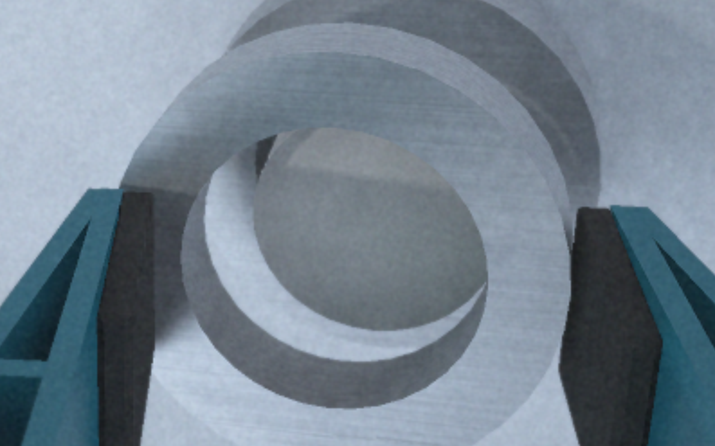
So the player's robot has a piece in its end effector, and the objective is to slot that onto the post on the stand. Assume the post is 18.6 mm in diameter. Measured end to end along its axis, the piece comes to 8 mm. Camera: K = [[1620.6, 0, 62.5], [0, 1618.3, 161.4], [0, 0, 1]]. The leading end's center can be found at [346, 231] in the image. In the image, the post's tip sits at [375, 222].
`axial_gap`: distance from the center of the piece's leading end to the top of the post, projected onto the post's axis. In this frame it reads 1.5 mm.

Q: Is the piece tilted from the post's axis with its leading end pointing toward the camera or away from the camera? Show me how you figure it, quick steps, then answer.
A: If it were straight, the piece would be seen about 27° from end-on
It's seen about 24° from end-on
Its back end leans 27 - 24 = 3° toward the camera, so its leading end points away from the camera
Final answer: Away
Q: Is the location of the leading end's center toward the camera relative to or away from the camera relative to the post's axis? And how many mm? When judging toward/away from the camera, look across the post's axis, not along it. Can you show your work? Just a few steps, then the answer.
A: Leading end at [346, 231], post at [375, 222]
Gap along the axis ≈ 1.5 mm
Pushed straight on, it lands at [348, 222]
Its miss has a component of 6.9 px away from the camera
Scale that way ≈ 11.8 px/mm
Offset = 6.9 / 11.8 = 0.6 mm
Final answer: Away, 0.6 mm
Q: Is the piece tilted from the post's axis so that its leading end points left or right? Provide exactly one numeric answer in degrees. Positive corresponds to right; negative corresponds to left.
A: 2
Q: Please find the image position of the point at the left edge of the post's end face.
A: [255, 189]
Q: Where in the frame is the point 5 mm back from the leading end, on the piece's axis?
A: [336, 257]
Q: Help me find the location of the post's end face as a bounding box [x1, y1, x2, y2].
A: [253, 108, 502, 330]
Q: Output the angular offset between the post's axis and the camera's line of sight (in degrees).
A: 27°
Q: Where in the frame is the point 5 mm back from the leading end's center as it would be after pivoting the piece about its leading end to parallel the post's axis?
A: [336, 261]
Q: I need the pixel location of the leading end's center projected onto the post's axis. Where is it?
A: [372, 231]
